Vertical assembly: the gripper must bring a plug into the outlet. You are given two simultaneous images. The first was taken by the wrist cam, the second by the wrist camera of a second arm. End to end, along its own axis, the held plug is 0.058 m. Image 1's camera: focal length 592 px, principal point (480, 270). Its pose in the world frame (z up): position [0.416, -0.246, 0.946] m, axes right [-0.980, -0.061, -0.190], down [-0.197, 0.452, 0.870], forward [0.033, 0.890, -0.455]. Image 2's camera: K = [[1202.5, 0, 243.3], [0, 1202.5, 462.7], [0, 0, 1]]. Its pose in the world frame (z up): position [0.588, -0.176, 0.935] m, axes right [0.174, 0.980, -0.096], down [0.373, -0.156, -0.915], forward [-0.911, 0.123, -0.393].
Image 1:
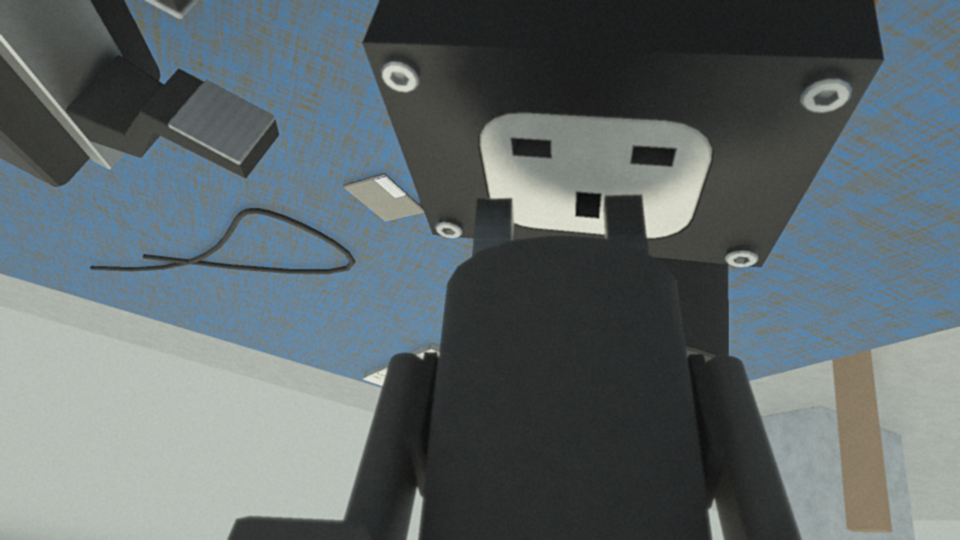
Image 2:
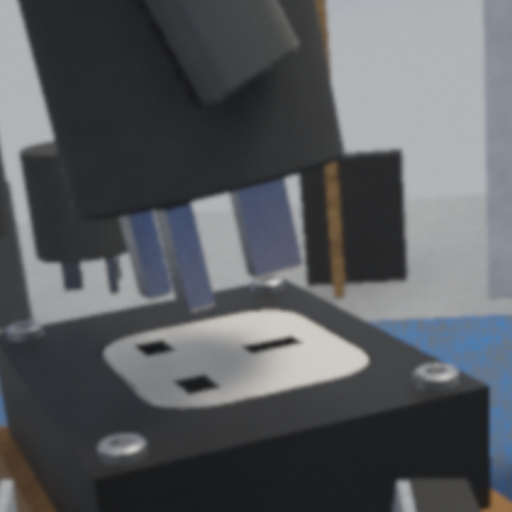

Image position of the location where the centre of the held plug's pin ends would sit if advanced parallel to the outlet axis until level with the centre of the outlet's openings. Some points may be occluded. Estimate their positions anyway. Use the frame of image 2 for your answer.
(239, 360)

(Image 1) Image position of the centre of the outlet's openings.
(589, 183)

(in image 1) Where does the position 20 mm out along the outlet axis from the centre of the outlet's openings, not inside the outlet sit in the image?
(577, 272)

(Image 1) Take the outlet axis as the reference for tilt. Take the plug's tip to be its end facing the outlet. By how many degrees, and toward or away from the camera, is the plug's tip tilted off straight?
5 degrees, away from the camera.

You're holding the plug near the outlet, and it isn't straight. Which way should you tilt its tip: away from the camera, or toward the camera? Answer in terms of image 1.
toward

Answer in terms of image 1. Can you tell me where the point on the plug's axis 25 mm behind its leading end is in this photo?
(559, 355)

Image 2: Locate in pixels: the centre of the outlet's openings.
(229, 353)

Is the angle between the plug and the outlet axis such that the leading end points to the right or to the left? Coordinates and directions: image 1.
Left

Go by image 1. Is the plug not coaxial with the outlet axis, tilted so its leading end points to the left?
Yes

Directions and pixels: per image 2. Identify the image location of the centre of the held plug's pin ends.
(232, 285)

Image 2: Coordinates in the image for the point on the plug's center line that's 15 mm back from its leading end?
(210, 189)

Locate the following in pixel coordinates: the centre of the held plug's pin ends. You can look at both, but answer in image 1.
(558, 234)

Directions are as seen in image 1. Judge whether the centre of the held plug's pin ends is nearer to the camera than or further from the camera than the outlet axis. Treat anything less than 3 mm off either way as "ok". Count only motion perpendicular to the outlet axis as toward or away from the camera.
ok

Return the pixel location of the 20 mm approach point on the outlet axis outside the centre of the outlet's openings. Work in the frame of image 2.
(217, 232)

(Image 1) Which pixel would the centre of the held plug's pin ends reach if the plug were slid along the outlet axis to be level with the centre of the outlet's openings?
(566, 182)
